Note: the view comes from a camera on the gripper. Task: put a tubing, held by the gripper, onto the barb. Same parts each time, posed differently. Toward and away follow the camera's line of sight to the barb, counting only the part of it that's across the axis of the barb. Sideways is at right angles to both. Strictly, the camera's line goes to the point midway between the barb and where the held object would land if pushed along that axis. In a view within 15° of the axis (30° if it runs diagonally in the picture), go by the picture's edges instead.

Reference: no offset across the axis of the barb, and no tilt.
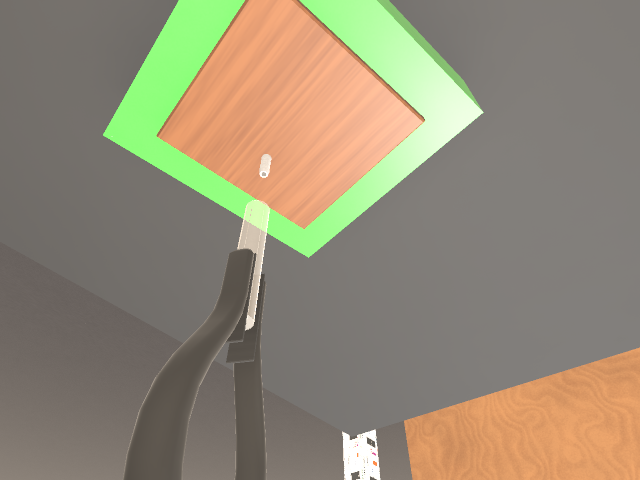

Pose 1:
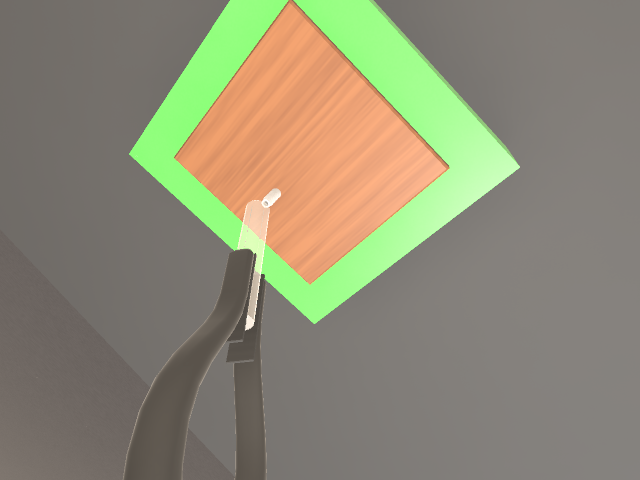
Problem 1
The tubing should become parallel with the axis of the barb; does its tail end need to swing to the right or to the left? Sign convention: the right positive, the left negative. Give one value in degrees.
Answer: -12.8
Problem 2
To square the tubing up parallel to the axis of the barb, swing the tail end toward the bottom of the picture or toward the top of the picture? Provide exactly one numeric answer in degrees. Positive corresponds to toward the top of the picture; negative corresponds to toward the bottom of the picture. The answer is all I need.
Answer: 17.3
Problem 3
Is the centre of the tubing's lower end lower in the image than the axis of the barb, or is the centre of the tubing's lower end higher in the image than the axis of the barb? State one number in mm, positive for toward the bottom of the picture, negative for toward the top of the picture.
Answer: 0.2
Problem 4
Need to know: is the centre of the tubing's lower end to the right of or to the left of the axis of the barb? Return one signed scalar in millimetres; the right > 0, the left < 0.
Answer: -1.1

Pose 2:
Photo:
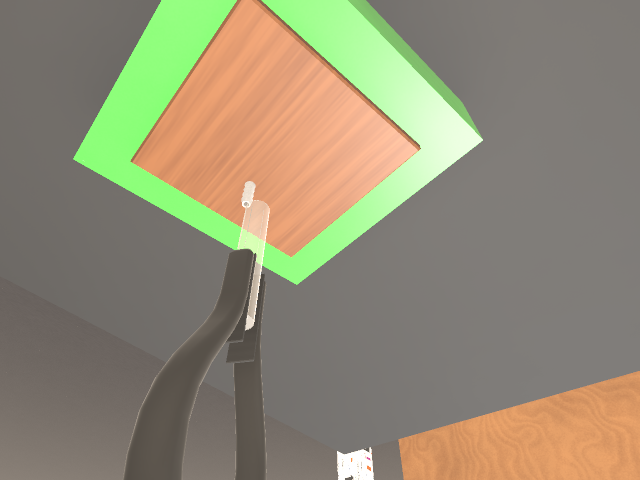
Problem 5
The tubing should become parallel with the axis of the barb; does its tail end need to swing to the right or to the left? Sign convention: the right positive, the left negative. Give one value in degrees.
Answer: 0.0
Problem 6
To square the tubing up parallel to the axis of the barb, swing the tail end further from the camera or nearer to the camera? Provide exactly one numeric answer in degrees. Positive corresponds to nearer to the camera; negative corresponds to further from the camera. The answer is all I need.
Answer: 0.0
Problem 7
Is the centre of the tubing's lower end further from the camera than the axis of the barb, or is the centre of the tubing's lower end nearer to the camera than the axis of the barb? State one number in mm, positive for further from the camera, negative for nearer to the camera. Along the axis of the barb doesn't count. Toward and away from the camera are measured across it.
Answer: -2.3
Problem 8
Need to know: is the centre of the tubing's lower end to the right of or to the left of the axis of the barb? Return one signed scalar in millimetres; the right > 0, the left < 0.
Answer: 4.7

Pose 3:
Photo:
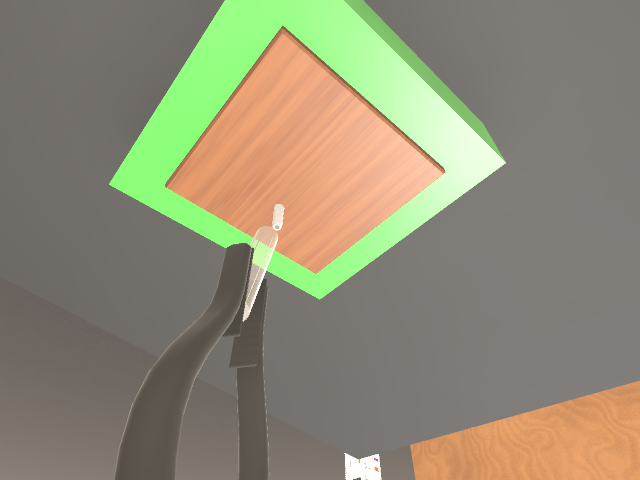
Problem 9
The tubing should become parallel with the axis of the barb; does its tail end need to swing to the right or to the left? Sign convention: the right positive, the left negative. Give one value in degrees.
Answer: 6.9
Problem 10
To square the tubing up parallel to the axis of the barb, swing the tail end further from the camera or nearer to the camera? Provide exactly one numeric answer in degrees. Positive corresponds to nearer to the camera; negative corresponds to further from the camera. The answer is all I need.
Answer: -17.7
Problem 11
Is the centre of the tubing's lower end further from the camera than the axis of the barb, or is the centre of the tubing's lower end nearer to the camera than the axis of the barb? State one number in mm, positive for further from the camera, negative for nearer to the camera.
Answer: 1.8
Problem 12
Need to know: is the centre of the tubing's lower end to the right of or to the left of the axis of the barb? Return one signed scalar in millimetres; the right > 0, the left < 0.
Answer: -3.4

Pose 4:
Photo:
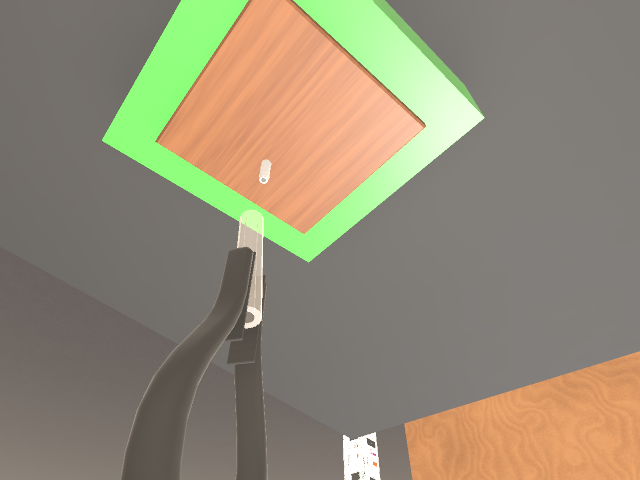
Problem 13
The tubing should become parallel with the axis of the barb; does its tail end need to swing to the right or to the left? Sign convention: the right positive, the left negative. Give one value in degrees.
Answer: -3.9
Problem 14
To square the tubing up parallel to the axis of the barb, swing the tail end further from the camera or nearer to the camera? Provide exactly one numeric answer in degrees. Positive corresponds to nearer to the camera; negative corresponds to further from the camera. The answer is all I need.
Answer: -8.3
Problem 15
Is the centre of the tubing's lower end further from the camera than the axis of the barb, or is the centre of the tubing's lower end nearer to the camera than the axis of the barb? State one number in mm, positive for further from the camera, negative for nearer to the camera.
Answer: 4.2
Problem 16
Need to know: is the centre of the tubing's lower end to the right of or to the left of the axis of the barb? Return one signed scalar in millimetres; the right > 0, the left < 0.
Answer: -1.9

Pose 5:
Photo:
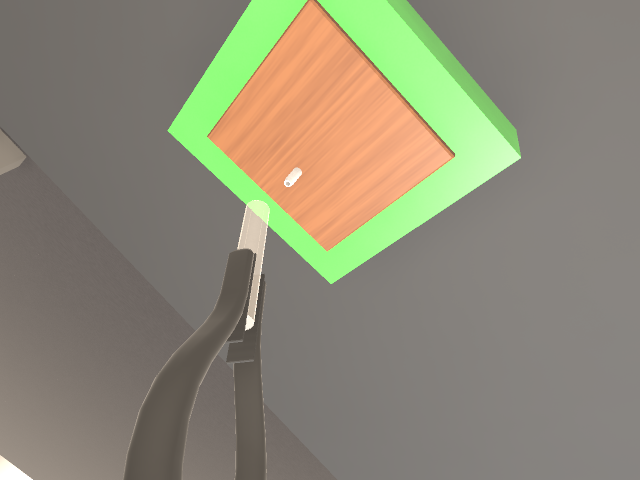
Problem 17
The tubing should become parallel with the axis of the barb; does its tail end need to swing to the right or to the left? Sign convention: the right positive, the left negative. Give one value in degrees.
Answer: -19.3
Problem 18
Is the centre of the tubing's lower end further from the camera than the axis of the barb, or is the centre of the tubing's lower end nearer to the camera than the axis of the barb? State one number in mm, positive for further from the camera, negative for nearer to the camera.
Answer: -2.6
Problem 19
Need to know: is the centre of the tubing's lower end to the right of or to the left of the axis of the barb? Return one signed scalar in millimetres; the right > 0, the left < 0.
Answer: -2.4

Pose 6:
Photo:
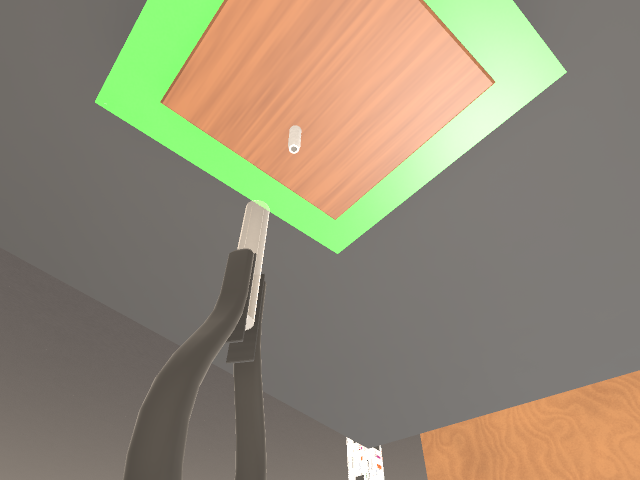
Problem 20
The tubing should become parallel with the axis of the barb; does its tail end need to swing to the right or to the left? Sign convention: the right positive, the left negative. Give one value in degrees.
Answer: 0.0
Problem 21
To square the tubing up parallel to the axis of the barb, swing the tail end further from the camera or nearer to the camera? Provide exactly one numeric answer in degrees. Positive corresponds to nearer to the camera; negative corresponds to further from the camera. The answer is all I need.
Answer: 0.0
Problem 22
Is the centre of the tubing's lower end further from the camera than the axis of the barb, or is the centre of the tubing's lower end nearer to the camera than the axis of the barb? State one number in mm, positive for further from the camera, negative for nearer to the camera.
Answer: 28.1
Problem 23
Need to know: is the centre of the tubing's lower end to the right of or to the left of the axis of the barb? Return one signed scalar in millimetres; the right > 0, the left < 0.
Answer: -9.9

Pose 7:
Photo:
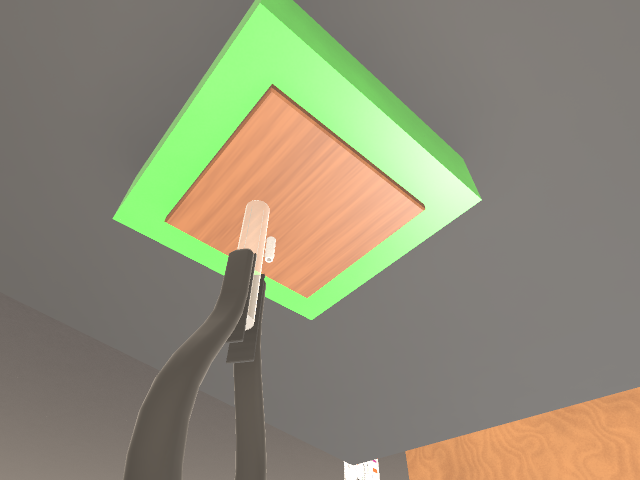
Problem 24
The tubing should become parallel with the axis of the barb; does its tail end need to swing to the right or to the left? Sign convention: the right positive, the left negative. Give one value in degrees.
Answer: 0.0
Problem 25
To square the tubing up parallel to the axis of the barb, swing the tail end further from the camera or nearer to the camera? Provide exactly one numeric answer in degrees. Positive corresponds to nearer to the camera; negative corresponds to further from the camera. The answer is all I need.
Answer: 0.0
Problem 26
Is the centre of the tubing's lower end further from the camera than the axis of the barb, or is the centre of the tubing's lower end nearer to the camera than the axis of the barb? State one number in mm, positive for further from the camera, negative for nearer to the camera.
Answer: -29.4
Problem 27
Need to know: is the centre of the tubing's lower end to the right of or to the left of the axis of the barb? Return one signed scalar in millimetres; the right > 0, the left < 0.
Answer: -7.4
